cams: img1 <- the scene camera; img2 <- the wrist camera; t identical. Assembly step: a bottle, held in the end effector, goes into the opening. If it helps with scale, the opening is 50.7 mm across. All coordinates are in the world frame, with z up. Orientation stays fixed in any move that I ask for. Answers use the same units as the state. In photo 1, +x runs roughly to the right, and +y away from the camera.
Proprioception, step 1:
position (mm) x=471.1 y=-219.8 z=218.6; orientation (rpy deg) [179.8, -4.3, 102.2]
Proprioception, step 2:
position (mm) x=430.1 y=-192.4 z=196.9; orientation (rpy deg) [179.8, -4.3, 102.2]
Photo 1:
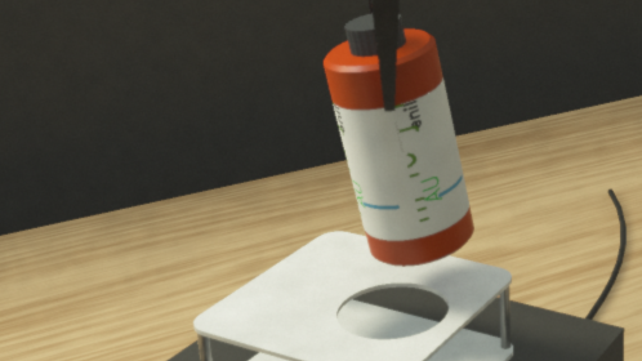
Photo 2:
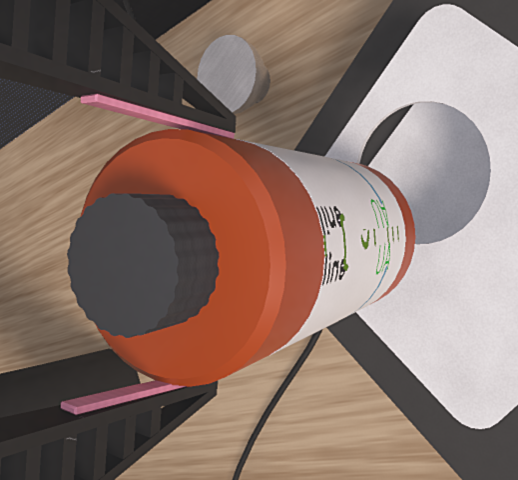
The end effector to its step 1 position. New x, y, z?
x=471.1 y=-219.8 z=218.6
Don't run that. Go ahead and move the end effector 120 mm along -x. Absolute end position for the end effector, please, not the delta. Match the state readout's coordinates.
x=310.1 y=-192.4 z=196.9
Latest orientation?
[179.8, -4.3, 102.2]
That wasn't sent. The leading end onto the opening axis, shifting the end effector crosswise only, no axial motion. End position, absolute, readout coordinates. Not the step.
x=418.5 y=-217.7 z=196.9
